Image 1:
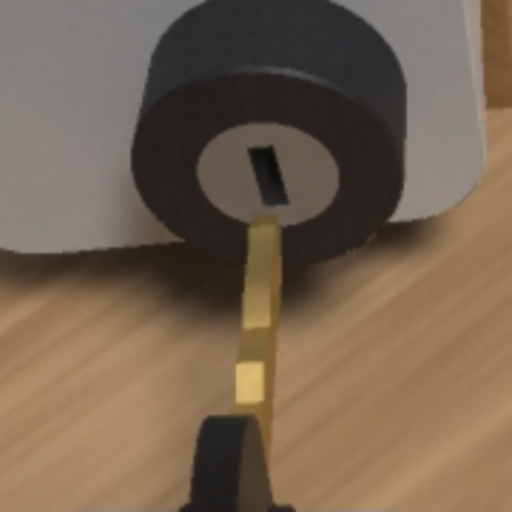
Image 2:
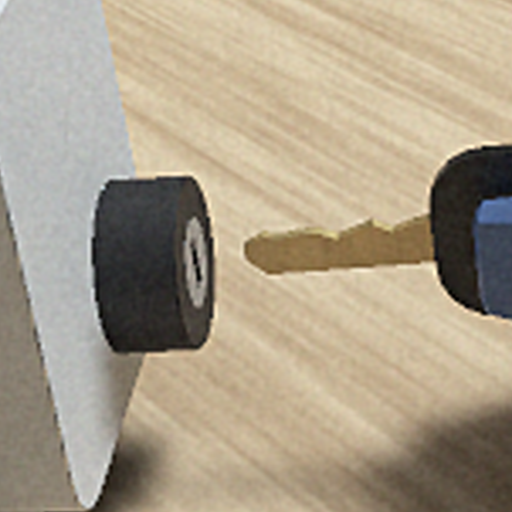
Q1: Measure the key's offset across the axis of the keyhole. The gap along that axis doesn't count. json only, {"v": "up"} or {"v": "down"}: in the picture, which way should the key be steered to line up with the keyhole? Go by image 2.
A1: {"v": "down"}
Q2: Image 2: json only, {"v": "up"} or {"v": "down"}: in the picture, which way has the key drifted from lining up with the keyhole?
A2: {"v": "up"}
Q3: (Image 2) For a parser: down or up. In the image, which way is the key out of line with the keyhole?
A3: up
